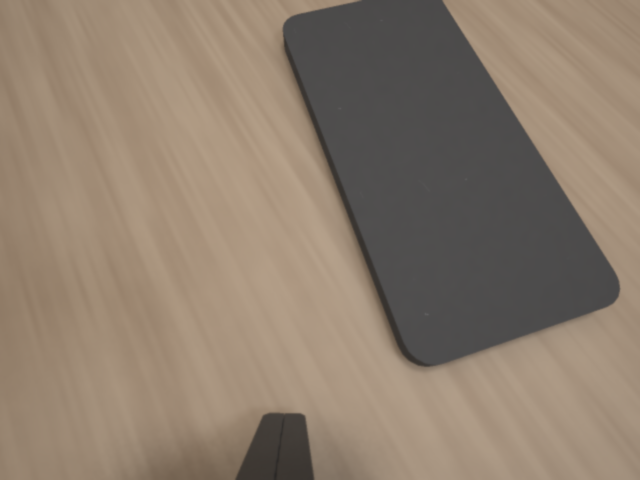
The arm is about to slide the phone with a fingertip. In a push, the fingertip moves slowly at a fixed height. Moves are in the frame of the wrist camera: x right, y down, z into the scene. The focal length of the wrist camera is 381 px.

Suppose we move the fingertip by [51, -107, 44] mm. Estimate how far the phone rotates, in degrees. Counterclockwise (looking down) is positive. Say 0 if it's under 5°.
0
